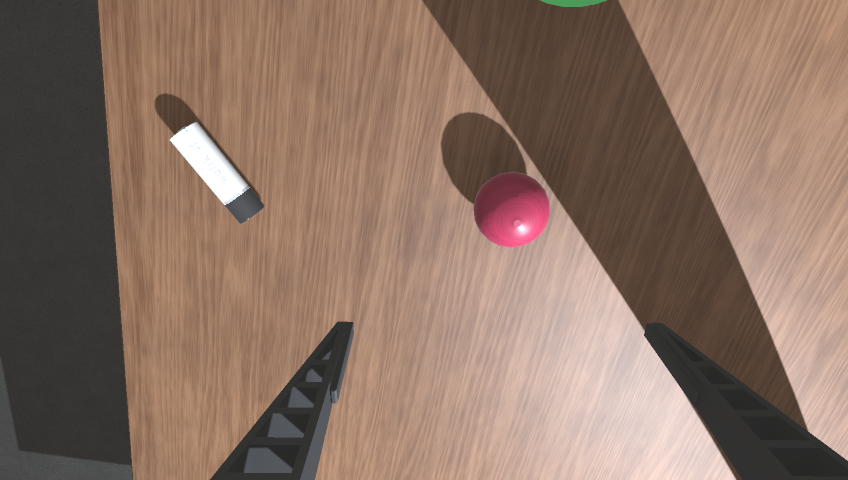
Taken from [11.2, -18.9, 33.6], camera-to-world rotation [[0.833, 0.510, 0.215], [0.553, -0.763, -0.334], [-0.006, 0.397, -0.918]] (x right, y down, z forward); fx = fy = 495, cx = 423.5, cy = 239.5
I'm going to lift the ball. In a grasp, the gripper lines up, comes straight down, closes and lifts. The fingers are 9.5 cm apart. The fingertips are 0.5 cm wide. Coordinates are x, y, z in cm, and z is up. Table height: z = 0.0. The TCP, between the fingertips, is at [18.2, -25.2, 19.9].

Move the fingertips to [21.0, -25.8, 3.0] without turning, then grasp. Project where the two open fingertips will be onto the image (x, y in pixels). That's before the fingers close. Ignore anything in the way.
[421, 210] and [565, 211]

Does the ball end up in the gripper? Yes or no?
Yes

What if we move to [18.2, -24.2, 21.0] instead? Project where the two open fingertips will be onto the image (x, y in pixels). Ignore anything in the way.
[365, 324] and [682, 325]

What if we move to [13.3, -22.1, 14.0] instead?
[305, 130] and [546, 130]
